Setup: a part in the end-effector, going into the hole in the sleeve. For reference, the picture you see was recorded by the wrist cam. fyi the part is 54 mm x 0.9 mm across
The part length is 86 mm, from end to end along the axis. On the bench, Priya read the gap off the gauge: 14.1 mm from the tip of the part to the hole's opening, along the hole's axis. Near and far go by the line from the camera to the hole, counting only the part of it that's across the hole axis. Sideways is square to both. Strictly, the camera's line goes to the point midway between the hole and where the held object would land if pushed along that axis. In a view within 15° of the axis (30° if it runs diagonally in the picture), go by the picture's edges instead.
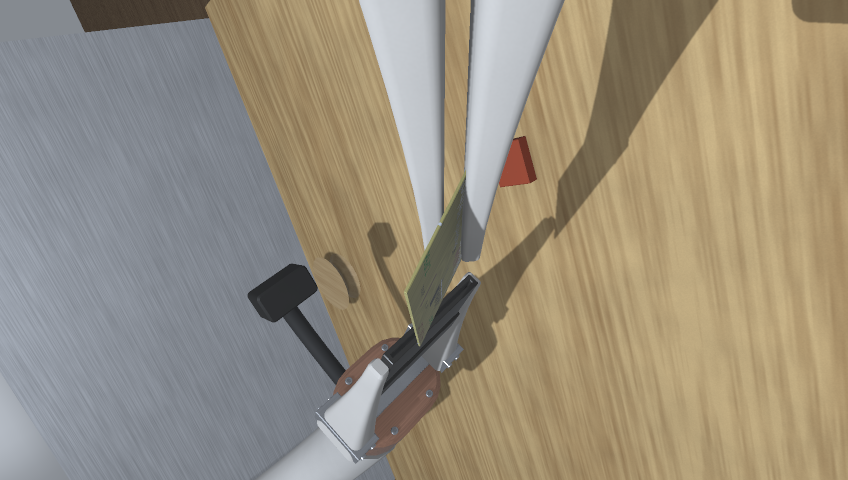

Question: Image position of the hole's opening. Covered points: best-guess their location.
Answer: (434, 315)
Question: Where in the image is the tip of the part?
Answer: (446, 289)
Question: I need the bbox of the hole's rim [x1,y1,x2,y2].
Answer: [392, 281, 470, 355]
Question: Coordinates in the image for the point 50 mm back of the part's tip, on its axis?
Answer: (448, 249)
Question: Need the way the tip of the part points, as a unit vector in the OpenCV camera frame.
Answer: [0.03, 0.37, 0.93]
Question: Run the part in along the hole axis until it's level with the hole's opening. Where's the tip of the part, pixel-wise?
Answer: (438, 302)
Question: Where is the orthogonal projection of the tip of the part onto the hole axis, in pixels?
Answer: (442, 302)
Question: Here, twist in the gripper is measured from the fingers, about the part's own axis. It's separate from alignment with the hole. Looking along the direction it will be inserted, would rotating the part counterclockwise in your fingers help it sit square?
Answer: Yes
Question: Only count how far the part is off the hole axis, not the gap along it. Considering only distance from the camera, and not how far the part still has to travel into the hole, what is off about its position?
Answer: It is too far from the camera
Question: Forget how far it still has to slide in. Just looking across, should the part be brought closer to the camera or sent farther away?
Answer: closer
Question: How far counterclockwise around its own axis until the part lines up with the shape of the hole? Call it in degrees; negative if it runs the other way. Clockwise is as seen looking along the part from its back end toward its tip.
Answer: -18.6
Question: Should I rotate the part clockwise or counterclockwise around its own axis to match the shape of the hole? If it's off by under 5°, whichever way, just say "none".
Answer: Clockwise
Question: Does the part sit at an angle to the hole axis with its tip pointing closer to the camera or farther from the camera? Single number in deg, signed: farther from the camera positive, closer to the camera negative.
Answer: 17.1
